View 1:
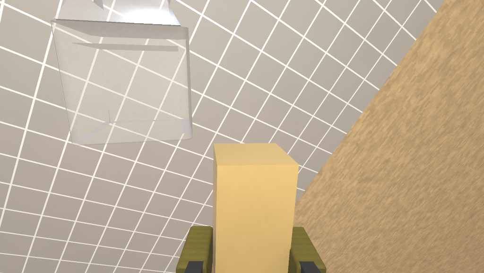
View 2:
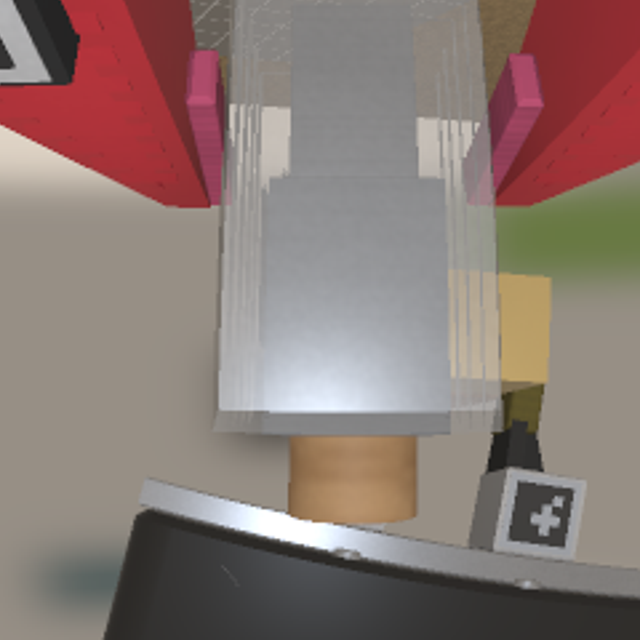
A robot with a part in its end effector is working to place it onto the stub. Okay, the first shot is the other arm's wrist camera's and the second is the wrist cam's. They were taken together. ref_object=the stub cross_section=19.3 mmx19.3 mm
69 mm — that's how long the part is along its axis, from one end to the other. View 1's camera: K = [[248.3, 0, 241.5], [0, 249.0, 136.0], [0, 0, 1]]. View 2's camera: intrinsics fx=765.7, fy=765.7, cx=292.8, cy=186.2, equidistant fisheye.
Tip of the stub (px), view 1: [251, 152]
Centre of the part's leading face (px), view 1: [142, 129]
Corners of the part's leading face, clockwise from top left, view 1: [68, 146], [103, 121], [189, 118], [193, 140]
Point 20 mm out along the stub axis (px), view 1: [255, 75]
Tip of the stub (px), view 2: [498, 325]
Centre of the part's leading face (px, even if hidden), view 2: [344, 290]
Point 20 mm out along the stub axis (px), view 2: [530, 306]
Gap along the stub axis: 5.4 mm
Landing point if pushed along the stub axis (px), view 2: [342, 296]
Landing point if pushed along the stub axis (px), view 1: [143, 149]
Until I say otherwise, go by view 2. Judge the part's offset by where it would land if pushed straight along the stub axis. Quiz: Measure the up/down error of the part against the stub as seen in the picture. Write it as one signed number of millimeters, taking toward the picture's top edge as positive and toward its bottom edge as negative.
+5.9 mm
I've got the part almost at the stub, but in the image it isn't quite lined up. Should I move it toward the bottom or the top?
bottom
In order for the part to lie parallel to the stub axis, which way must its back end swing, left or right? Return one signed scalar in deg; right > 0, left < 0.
2.1
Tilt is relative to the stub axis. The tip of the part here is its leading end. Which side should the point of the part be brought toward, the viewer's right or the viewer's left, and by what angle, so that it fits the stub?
The viewer's left, 2.1°
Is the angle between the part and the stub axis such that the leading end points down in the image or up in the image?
Up
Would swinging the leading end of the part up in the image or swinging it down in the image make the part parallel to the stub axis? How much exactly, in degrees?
1.6 degrees down
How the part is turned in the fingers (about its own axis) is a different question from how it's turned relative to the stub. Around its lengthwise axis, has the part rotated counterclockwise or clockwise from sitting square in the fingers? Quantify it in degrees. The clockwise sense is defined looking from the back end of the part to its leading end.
1.0 degrees clockwise
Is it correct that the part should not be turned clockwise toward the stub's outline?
No
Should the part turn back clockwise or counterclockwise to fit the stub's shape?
clockwise
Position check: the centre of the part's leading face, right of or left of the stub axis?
Left
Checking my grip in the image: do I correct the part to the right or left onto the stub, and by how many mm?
Right, 27.7 mm
